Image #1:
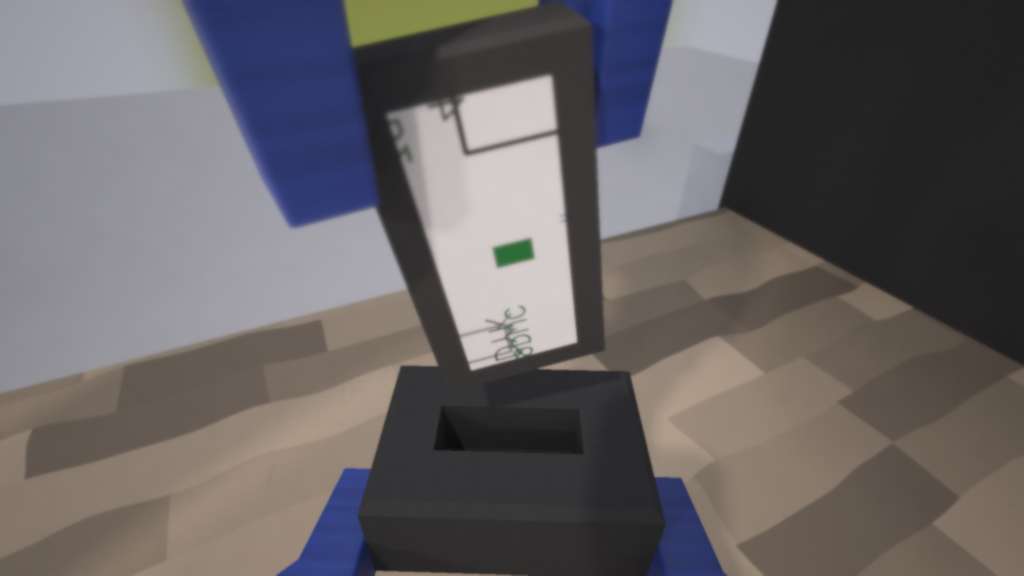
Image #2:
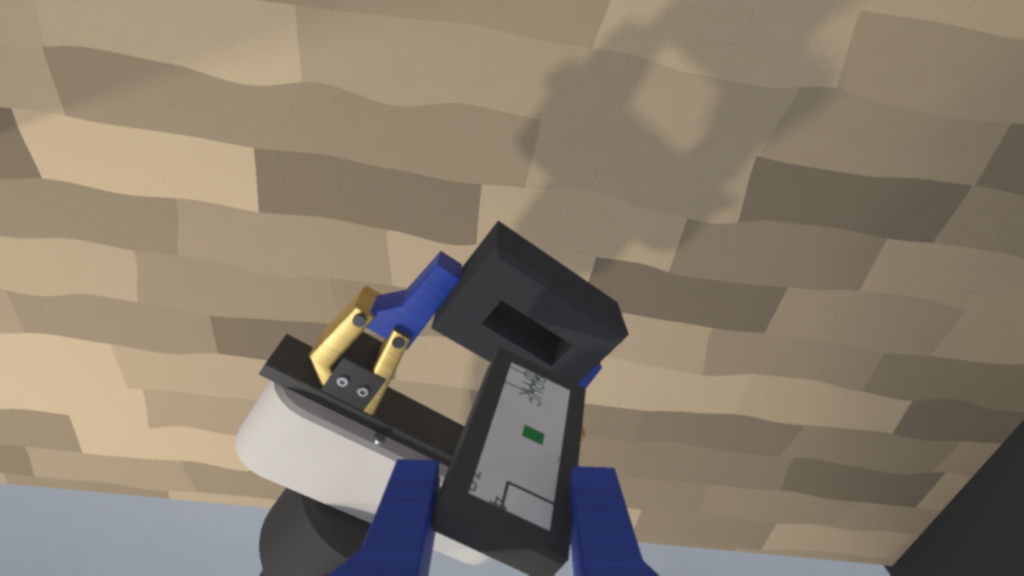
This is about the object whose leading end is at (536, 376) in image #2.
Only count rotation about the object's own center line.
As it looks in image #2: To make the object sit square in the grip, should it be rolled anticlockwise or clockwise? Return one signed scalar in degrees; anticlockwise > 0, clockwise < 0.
22
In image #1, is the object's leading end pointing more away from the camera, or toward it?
away
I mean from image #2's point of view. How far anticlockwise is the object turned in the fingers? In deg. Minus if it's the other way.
-22
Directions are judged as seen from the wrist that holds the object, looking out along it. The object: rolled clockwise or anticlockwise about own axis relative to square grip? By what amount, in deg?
clockwise, 22°
